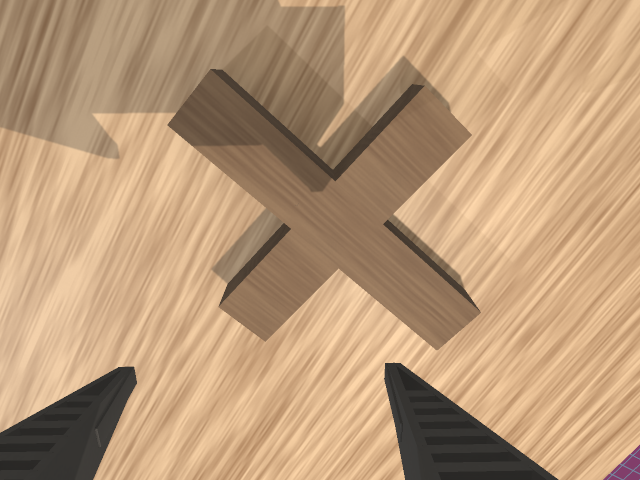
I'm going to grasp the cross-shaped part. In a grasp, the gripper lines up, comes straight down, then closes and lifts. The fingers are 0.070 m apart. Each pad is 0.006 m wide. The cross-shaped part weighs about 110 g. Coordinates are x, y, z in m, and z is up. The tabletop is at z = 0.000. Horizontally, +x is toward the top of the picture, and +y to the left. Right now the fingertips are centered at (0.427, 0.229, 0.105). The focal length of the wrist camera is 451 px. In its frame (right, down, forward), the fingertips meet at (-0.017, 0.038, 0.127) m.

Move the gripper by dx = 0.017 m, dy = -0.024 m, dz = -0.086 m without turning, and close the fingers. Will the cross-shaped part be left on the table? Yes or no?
No

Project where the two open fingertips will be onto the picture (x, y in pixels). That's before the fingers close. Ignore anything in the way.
(254, 221) and (411, 220)

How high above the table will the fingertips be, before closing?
0.020 m
